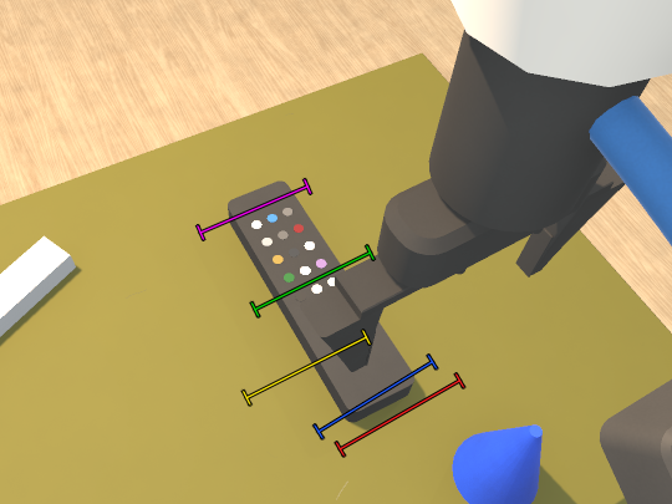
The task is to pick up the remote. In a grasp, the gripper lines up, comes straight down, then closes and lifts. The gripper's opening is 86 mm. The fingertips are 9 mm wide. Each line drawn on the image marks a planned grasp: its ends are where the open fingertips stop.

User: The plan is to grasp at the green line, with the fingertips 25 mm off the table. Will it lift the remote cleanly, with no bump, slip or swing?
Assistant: No
